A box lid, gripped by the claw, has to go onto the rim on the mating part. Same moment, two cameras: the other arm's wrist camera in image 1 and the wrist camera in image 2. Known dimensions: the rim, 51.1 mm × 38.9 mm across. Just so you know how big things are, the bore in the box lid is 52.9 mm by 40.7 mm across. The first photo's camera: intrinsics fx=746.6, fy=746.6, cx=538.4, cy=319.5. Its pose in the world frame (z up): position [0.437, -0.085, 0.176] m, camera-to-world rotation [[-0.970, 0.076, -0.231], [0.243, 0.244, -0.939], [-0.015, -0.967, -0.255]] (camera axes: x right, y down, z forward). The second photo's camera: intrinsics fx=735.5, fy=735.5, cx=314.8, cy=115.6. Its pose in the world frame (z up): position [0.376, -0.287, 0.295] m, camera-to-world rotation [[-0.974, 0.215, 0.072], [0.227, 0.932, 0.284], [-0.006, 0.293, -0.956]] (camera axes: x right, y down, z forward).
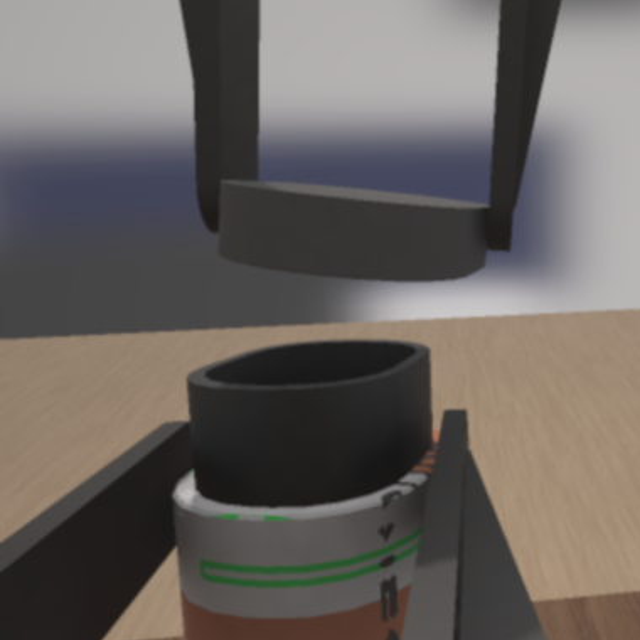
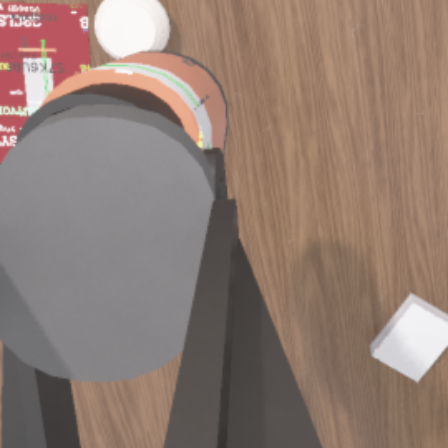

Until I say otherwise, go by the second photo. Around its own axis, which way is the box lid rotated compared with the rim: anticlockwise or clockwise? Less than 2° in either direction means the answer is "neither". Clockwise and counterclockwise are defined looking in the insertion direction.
neither
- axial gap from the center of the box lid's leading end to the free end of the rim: 20 mm
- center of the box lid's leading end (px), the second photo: (109, 232)
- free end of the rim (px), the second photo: (90, 199)
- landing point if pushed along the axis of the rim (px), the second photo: (132, 205)
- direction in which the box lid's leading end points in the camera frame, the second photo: [-0.12, -0.21, 0.97]
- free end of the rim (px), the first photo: (318, 360)
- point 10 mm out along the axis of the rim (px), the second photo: (77, 212)

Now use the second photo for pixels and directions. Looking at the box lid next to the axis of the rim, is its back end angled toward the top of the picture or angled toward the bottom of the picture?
down

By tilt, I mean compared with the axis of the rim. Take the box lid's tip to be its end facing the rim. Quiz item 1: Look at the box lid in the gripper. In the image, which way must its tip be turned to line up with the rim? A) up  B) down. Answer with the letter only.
B
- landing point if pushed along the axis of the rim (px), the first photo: (368, 360)

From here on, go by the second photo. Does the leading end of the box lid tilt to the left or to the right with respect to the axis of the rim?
left

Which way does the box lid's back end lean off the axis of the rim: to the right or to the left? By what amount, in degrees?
right, 7°
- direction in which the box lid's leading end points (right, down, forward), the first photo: [-0.11, 0.98, 0.17]
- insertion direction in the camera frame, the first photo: [0.01, 0.99, 0.13]
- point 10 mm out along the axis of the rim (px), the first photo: (316, 309)
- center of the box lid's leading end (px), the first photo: (363, 258)
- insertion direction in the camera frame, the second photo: [0.00, -0.17, 0.99]

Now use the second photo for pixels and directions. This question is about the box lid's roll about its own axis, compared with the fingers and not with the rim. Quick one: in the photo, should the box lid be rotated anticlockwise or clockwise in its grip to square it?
It should be rotated anticlockwise in its grip.

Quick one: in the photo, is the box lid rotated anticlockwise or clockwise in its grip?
It's rotated clockwise in its grip.
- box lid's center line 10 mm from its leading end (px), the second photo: (102, 250)

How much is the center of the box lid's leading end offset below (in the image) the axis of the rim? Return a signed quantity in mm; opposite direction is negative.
1

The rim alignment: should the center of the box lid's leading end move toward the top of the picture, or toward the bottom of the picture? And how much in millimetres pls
up, 1 mm

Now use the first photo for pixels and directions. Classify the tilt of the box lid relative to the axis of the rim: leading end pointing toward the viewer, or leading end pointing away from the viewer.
away

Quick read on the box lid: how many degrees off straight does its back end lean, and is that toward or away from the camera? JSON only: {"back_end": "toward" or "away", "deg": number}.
{"back_end": "toward", "deg": 4}
